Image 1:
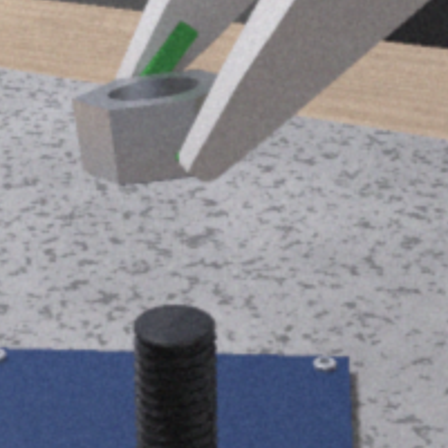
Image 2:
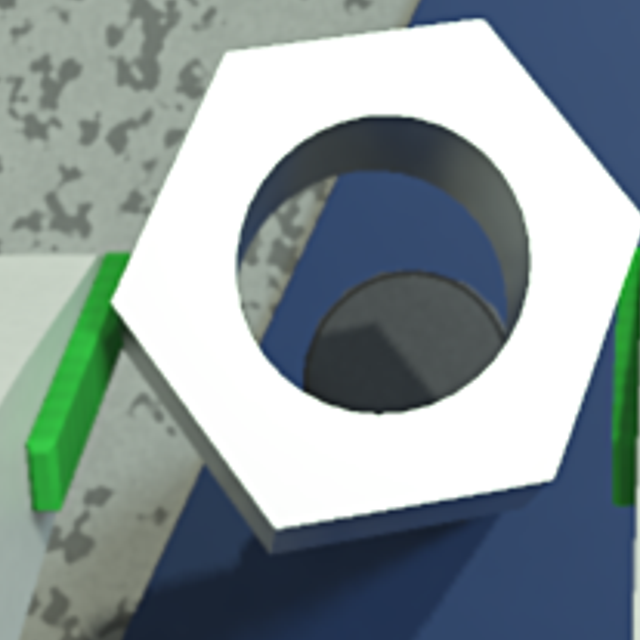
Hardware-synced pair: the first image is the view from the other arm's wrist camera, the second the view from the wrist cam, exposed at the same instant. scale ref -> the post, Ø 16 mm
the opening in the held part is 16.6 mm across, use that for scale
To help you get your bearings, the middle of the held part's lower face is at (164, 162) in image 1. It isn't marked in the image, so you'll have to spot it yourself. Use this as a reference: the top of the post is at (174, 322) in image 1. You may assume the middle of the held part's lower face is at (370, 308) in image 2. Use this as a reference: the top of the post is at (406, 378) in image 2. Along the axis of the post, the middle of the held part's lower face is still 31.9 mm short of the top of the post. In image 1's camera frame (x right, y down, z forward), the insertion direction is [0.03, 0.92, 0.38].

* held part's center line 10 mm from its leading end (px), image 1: (156, 108)
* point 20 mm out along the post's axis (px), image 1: (172, 224)
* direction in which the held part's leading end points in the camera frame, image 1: [0.14, 0.96, 0.24]
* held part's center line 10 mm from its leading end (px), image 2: (380, 273)
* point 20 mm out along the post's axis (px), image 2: (374, 346)
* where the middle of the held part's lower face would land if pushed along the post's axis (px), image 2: (423, 365)
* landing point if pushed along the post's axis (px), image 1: (167, 320)
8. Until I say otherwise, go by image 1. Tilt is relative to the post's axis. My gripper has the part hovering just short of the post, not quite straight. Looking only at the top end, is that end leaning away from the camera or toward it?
Away from the camera.
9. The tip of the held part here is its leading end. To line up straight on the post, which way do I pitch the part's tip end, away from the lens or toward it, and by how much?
Away from the lens, 8°
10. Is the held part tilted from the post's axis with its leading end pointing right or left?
right
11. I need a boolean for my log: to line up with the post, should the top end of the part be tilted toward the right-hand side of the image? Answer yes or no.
yes
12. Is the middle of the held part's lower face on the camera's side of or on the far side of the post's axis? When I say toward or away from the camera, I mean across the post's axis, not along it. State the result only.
far side
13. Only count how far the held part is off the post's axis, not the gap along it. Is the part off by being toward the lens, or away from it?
Away from the lens, 0.8 mm.
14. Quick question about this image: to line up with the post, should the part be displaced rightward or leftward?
It should be displaced rightward.
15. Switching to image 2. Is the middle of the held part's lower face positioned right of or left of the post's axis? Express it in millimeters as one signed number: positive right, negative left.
1.2
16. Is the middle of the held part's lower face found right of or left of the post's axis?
right
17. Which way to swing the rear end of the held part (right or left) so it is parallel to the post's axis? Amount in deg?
10° left
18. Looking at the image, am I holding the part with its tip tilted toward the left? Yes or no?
Yes
